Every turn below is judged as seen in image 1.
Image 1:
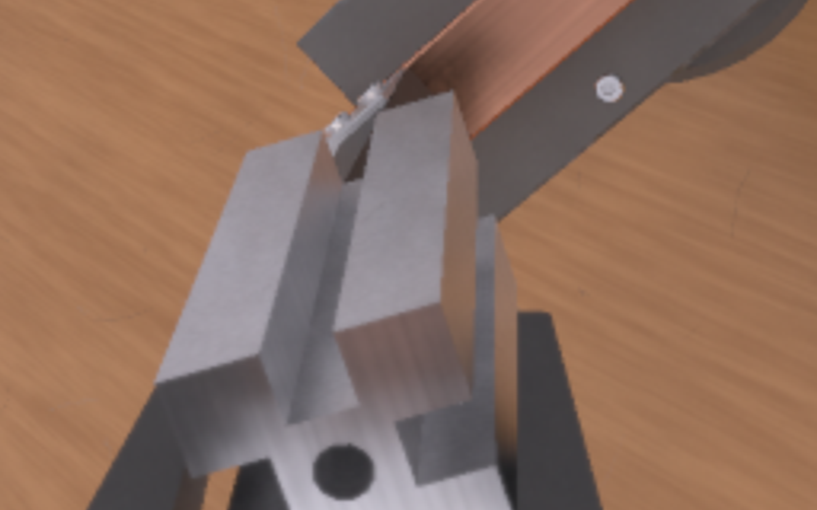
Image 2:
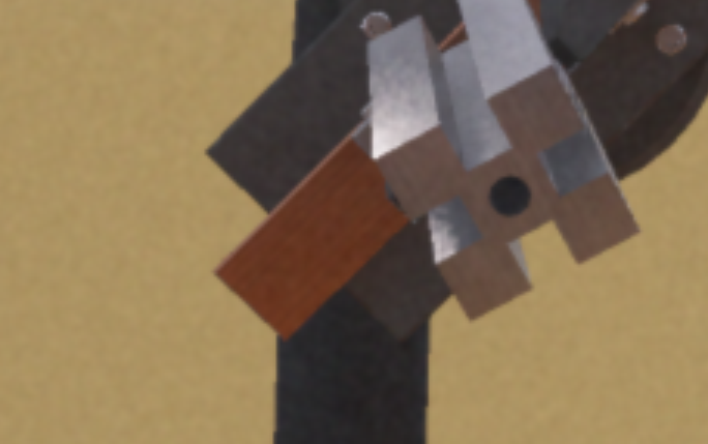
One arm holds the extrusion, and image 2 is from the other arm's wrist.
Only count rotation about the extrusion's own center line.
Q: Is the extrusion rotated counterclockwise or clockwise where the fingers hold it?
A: counterclockwise
